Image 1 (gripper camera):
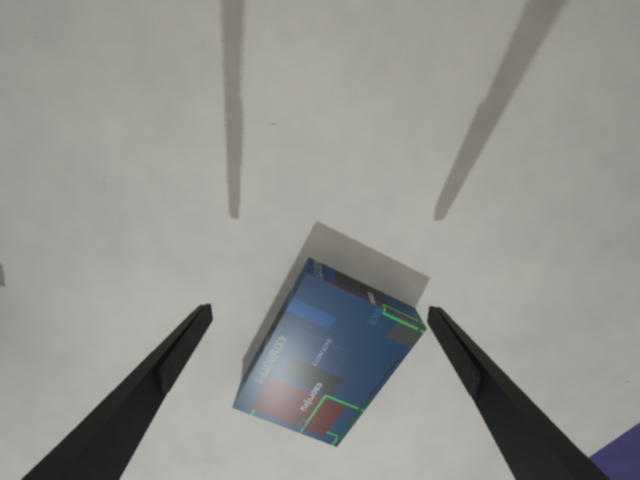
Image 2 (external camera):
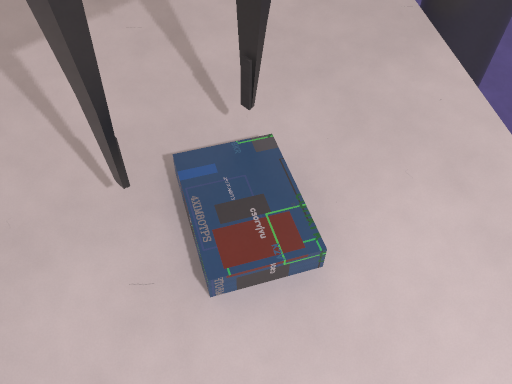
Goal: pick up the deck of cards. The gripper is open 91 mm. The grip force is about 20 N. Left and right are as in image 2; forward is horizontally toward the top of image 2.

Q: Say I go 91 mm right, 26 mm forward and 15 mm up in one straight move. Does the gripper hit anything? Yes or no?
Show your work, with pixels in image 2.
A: Path of the gripper's tip: [189, 142] to [340, 97]
Height above the table: 33 mm to 48 mm
Nothing is in the way.
Answer: No
